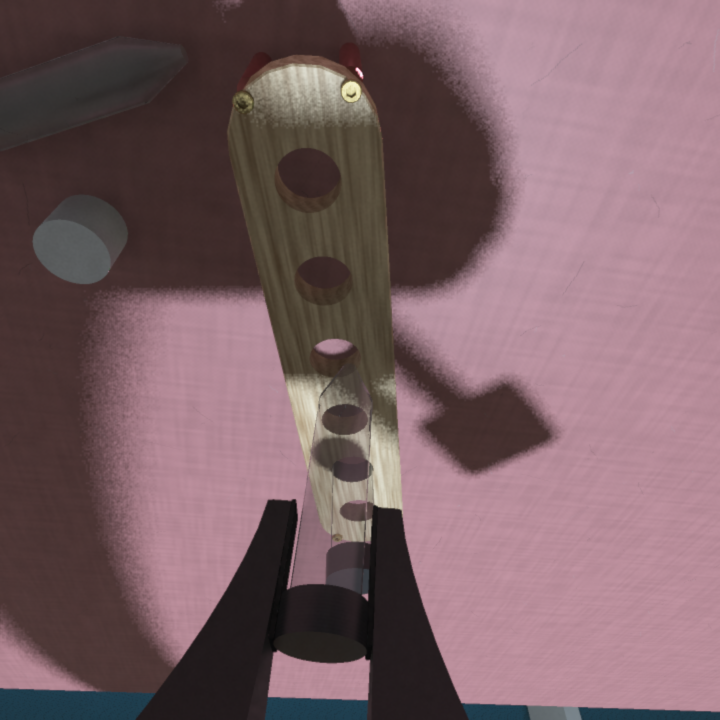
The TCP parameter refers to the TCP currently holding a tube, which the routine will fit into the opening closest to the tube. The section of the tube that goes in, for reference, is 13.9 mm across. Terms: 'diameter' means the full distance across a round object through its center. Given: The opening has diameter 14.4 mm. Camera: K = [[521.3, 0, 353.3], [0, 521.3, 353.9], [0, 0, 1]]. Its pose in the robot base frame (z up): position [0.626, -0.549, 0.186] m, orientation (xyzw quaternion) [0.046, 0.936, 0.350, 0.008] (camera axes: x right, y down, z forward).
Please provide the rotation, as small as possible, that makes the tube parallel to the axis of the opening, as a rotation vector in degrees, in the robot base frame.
[2, -5, 0]
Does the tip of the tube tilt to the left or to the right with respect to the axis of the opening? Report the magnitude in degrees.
right, 5°
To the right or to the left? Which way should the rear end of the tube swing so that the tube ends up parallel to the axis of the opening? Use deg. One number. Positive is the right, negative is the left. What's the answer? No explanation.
5
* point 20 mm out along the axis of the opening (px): (334, 412)
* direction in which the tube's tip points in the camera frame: [0.07, -0.69, 0.72]
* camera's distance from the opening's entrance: 14.5 cm
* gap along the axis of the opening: 3 mm
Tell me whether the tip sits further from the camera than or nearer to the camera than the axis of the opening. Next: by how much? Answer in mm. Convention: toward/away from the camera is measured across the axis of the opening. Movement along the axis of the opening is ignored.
0 mm
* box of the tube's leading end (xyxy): [343, 363, 355, 372]
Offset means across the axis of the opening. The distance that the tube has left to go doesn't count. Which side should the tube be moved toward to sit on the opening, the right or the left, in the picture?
left
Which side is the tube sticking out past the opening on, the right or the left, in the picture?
right
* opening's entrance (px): (335, 358)
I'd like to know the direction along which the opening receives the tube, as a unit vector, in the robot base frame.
[0.00, 0.00, -1.00]
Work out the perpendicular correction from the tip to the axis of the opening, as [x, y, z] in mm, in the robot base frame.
[3.8, -0.6, 0.0]
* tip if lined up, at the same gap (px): (335, 367)
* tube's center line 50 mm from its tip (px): (331, 540)
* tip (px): (349, 367)
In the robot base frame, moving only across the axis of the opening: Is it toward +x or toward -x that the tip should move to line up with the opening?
+x
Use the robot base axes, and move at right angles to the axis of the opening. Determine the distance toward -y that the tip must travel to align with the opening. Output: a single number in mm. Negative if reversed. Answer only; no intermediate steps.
1
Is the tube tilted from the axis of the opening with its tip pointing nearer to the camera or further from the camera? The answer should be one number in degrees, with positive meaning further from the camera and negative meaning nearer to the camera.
-3
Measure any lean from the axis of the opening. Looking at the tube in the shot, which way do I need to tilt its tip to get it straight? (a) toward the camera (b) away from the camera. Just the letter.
b
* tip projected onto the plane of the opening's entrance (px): (349, 359)
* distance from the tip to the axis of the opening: 4 mm
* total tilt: 6°
